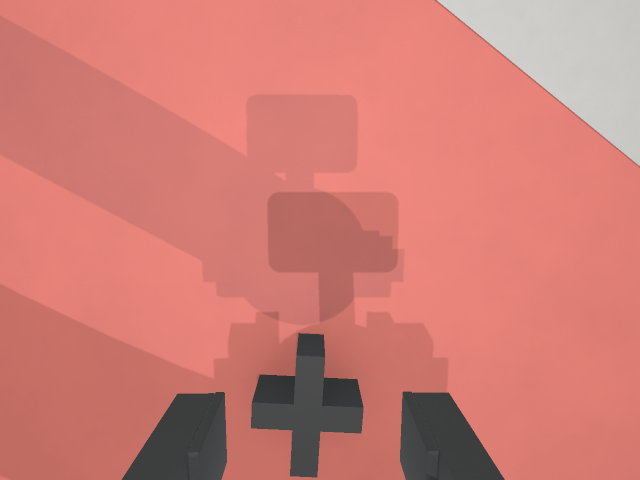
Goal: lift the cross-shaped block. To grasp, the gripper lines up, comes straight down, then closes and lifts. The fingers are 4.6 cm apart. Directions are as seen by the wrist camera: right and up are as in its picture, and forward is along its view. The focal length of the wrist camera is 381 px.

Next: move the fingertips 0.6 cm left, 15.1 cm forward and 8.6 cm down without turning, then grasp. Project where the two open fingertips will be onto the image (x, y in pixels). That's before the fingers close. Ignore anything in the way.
(273, 444) and (343, 444)

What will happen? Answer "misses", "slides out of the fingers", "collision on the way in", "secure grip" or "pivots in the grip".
secure grip

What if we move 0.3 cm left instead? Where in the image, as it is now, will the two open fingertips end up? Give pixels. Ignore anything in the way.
(215, 427) and (389, 426)

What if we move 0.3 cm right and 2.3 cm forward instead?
(251, 392) and (394, 391)

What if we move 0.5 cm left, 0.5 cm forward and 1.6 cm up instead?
(211, 359) and (377, 359)

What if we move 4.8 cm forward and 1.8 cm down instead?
(256, 411) and (374, 410)

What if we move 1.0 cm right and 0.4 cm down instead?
(265, 442) and (440, 441)

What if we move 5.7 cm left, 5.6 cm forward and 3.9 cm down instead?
(122, 455) and (234, 454)

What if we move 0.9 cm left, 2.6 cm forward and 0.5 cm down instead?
(218, 403) and (357, 402)
